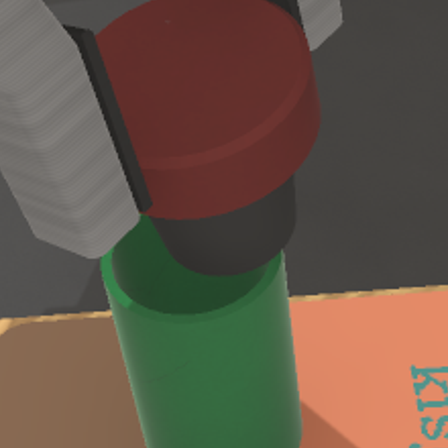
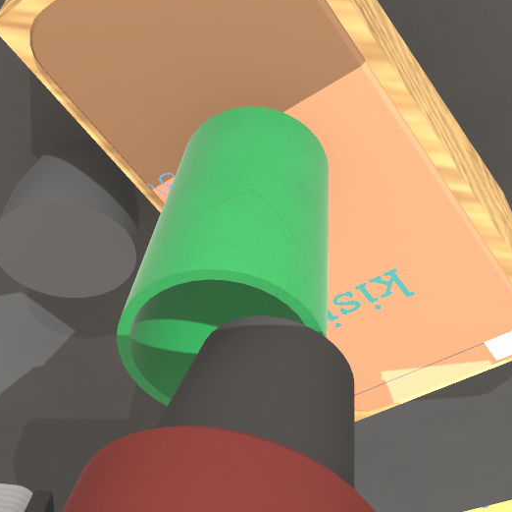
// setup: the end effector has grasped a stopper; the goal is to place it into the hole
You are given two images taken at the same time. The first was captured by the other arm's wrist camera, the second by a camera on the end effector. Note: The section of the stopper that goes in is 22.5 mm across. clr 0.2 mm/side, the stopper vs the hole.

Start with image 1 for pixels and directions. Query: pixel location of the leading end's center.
(228, 221)
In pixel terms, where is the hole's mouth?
(190, 253)
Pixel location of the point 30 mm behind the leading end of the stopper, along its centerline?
(184, 74)
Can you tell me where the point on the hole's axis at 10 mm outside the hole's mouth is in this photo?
(181, 203)
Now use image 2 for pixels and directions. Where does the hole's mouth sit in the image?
(221, 351)
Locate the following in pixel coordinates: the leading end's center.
(275, 376)
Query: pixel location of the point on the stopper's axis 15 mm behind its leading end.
(245, 487)
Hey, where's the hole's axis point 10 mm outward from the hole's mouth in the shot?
(208, 420)
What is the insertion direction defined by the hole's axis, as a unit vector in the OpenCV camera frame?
[0.06, -0.50, 0.86]
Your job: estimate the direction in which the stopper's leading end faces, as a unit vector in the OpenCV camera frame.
[0.19, -0.49, 0.85]
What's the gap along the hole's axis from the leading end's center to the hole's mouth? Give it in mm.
1 mm
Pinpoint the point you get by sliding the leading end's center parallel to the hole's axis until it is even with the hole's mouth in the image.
(276, 367)
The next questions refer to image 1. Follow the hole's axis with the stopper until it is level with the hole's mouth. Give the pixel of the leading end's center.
(229, 228)
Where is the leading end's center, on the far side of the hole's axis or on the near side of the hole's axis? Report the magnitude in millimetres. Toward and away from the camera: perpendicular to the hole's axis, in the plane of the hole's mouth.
Far side, 4 mm
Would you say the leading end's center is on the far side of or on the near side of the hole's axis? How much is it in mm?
Far side, 4 mm
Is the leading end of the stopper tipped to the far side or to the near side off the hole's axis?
Far side
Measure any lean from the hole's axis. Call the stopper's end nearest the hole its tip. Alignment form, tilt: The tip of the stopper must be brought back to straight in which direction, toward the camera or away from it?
The tip must be brought back 6° toward the camera.
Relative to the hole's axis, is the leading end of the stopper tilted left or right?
Right
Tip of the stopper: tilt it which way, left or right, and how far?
5° to the left
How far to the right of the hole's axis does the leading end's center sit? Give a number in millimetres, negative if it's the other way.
+6
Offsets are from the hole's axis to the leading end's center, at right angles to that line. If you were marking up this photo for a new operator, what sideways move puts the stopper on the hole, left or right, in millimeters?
Left, 6 mm
